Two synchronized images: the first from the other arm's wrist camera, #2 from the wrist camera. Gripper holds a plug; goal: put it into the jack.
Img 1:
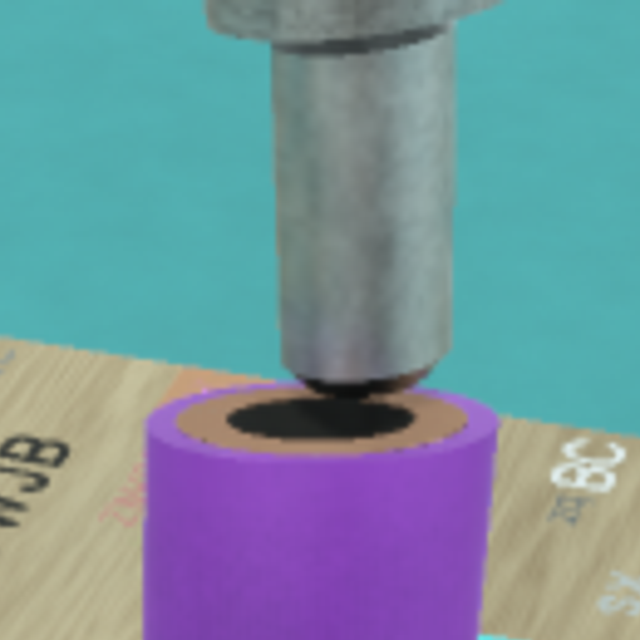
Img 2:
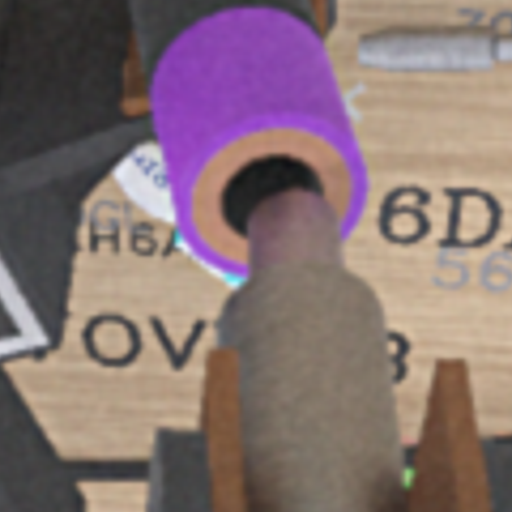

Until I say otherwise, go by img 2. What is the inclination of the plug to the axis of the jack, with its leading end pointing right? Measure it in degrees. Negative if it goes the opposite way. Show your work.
Leading end at (293, 224)
20 mm back along its center line: (307, 432)
If it were straight, that would be at (356, 444)
The difference has a component of 43.1 px left
At about 19.7 px/mm, that's 43.1 / 19.7 = 2.2 mm
Its rear end leans asin(2.2 / 20) = 6° that way, so its leading end points right
So: 6

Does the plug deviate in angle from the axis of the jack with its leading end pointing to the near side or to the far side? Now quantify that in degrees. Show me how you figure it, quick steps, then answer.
Leading end at (293, 224)
20 mm back along its center line: (307, 432)
If it were straight, that would be at (356, 444)
The difference has a component of 22.8 px to the near side
At about 14.44 px/mm, that's 22.8 / 14.44 = 1.6 mm
Its rear end leans asin(1.6 / 20) = 5° that way, so its leading end points to the far side
So: 5° to the far side

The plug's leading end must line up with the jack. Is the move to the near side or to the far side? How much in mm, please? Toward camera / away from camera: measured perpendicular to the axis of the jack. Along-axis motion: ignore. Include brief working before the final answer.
Img 2: leading end at (293, 224), jack at (271, 198)
Img 1: leading end at (366, 377), jack at (320, 419)
Let g be the gap along the axis, d the offset away from img 2's camera, and s the offset to the right in img 2
s ≈ 0.8 mm
In img 2 it looks 1.8 mm out along the axis: 0.58 g + 0.82 d = 1.8
In img 1 it looks 1.3 mm out along the axis: 0.98 g + 0.22 s = 1.3
Solving: g = 1.1 mm, d = 1.4 mm
So: 1.4 mm to the near side

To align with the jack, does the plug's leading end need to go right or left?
Left
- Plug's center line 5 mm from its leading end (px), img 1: (364, 215)
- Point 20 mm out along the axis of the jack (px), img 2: (331, 415)
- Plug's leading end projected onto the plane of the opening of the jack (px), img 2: (290, 213)
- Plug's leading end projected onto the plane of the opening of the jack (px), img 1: (363, 413)
